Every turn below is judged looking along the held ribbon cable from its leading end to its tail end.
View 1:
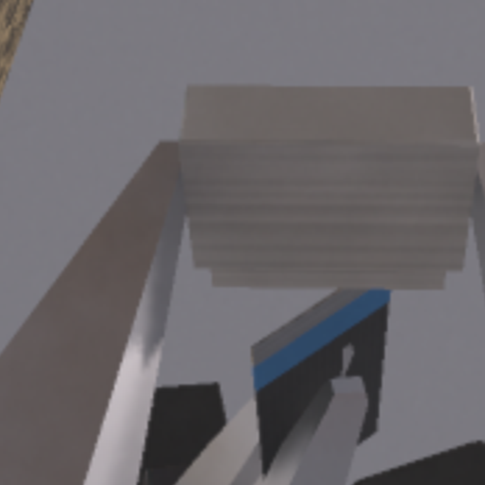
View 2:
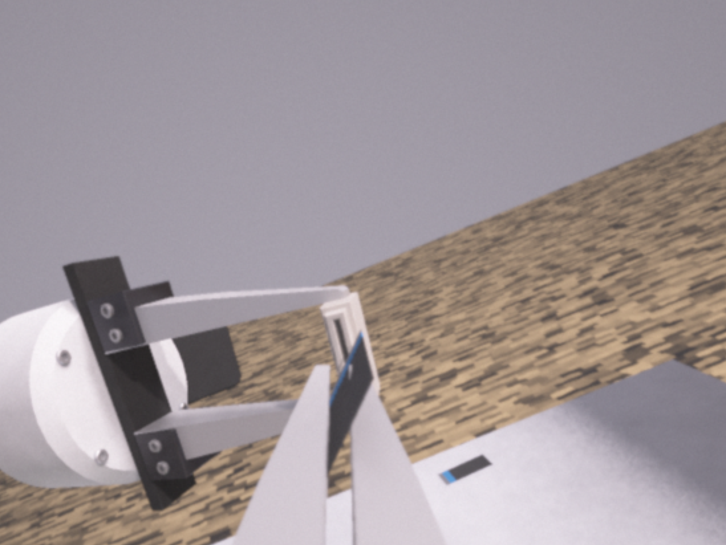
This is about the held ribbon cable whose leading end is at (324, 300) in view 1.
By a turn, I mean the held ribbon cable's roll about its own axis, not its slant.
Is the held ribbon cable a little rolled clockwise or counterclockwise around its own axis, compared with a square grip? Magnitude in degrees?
counterclockwise, 24 deg
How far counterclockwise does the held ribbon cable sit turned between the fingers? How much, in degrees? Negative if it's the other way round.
+24
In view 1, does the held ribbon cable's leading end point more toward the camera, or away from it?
toward
